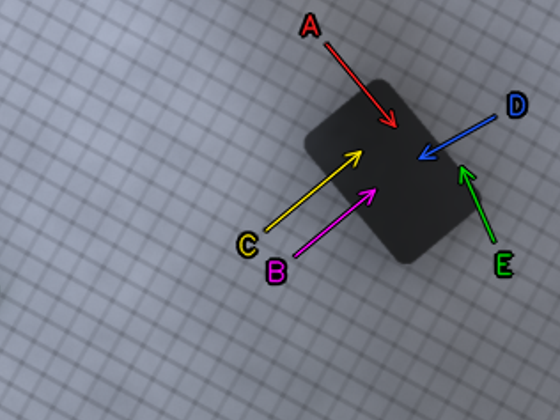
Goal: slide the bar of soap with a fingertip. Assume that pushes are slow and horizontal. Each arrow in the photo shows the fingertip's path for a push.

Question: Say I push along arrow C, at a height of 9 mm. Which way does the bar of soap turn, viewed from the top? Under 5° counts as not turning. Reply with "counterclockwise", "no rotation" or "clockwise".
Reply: clockwise
